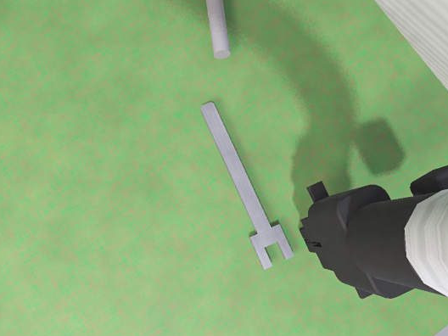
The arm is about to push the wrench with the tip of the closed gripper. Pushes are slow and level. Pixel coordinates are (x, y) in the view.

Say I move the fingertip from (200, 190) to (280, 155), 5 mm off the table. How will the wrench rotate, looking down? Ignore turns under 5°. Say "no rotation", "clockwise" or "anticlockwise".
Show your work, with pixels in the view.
In the view, it goes mostly right.
The center of mass is at (244, 188).
The push's line passes above the center of mass.
Pushing right, above the center of mass, turns it clockwise.
Answer: clockwise
